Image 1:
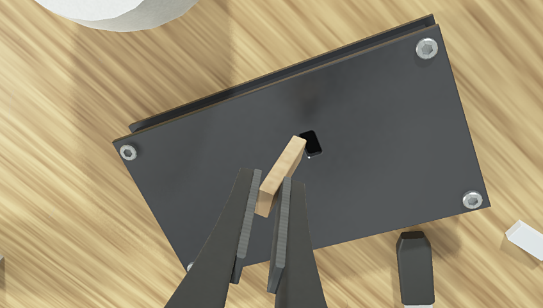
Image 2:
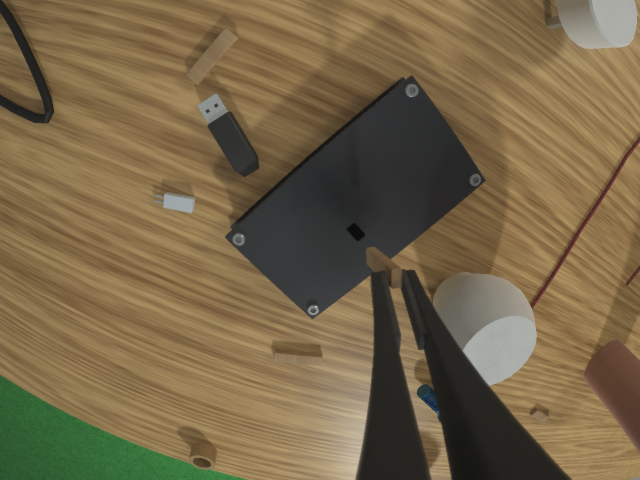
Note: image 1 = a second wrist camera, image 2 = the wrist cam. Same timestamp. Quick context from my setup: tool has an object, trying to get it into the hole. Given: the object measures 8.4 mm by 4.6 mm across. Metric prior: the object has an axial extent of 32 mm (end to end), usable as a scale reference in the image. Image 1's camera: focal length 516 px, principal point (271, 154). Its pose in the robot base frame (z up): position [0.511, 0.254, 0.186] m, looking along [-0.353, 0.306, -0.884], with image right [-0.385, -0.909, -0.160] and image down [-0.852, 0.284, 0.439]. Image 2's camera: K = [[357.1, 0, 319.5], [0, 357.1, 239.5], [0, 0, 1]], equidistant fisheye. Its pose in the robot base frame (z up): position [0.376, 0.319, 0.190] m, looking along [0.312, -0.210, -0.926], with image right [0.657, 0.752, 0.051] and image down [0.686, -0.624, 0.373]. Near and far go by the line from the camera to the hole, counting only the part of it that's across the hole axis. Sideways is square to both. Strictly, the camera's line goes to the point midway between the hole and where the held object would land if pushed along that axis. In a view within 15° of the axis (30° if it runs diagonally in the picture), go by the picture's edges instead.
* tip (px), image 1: (296, 148)
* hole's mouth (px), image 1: (310, 144)
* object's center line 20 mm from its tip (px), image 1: (276, 180)
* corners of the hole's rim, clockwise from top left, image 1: (298, 135), (313, 130), (322, 153), (307, 158)
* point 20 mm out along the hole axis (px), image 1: (304, 170)
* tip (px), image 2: (370, 255)
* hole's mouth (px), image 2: (355, 232)
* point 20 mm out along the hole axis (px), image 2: (362, 247)
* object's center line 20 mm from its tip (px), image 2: (386, 269)
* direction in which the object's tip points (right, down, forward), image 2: [-0.20, -0.25, 0.95]
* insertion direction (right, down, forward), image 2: [-0.05, -0.37, 0.93]
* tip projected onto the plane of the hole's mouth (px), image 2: (364, 241)
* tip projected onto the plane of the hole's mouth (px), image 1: (302, 126)

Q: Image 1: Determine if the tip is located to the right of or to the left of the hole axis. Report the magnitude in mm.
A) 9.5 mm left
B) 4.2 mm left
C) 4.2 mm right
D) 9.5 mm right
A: B

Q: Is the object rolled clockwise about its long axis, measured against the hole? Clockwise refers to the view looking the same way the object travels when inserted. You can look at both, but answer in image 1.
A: yes

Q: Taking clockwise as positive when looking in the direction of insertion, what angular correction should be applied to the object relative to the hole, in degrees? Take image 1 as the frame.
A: -37°

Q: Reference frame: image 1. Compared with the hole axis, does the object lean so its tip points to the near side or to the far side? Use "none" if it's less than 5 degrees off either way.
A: near side

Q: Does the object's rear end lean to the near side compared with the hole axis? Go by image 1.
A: no

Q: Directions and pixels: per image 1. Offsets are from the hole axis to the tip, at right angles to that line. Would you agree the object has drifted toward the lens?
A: Yes

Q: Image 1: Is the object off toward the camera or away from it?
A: toward

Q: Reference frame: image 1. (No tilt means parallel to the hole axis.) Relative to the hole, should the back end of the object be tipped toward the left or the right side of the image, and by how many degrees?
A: Toward the right side, 9 degrees

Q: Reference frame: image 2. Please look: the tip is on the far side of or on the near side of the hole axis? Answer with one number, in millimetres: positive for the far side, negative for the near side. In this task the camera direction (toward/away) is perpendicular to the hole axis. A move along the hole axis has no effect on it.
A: 6.8

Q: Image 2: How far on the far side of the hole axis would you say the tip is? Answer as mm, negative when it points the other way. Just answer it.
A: 6.8
